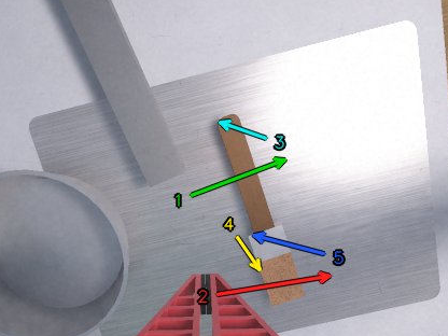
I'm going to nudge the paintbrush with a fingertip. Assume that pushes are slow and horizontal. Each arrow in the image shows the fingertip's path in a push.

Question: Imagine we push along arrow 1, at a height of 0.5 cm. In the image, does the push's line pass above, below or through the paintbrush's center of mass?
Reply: Above it

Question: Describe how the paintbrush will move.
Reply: It slides, and turns clockwise by about 30° (seen from above).
